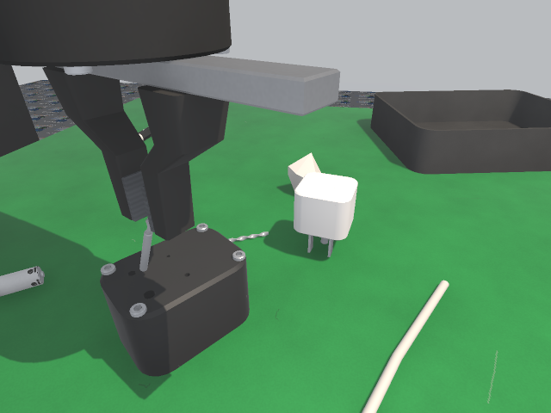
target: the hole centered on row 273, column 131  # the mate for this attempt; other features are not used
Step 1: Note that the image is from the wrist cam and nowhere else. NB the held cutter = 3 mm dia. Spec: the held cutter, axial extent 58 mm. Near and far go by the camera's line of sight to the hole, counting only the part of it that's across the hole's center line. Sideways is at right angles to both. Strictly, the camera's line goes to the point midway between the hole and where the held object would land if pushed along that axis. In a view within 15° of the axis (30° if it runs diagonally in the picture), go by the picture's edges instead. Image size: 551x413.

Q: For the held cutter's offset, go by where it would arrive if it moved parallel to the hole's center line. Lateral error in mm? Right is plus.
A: 4.8 mm
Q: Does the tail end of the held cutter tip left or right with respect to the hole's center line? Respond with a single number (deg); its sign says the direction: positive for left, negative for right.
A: -10
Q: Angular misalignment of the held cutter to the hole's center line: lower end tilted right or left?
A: Left
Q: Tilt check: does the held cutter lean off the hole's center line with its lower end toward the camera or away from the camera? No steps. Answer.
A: Away
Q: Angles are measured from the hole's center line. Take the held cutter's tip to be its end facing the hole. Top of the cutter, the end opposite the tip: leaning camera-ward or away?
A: Camera-ward
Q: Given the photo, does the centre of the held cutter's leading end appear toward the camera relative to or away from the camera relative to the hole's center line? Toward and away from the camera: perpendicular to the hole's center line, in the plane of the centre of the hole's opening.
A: Toward
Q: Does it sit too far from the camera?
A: No.
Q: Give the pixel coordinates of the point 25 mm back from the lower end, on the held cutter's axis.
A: (148, 233)
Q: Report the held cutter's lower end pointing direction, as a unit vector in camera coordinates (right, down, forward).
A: [-0.34, 0.63, 0.70]
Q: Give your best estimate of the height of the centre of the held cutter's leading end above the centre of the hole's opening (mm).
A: 4.3 mm
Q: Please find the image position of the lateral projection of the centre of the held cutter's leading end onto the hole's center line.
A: (129, 265)
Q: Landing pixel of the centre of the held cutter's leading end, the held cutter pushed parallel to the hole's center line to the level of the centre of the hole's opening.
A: (145, 276)
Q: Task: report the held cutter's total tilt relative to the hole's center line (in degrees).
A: 26°
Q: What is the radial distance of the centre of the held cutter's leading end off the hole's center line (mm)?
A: 6.8 mm
